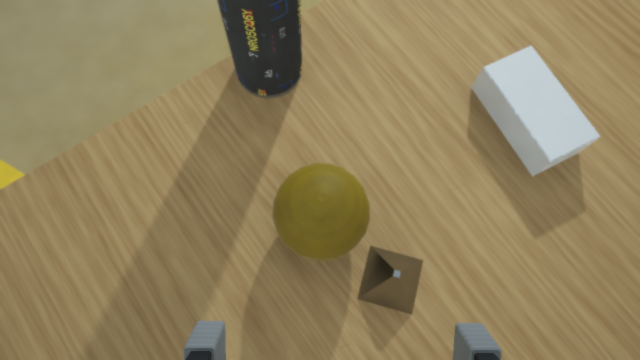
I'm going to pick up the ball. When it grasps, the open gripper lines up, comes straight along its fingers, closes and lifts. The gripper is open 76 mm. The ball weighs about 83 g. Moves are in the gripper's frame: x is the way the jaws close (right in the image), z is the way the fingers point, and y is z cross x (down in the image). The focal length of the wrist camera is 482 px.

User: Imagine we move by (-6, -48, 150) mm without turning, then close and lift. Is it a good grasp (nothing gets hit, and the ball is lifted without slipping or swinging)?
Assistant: No

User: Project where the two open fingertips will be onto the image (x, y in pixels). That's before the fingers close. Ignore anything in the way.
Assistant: (258, 154) and (379, 155)

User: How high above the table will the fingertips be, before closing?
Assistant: 62 mm

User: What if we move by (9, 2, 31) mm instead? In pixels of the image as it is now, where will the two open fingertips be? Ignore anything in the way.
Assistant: (261, 318) and (451, 319)

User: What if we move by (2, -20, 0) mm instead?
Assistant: (232, 298) and (463, 300)

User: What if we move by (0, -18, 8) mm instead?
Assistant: (228, 295) and (449, 297)

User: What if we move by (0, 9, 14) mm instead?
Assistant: (233, 356) and (440, 358)

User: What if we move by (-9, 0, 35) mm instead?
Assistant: (220, 307) and (406, 309)

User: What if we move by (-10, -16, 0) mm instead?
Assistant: (194, 310) and (425, 312)
